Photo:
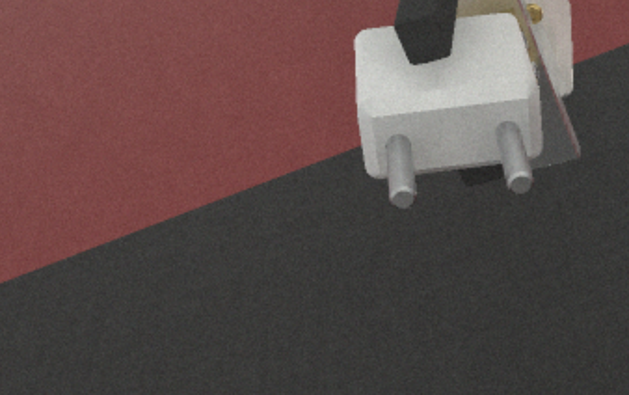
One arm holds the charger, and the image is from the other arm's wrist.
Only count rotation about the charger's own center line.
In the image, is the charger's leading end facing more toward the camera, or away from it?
toward

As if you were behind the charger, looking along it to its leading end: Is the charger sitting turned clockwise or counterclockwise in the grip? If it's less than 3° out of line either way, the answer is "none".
counterclockwise
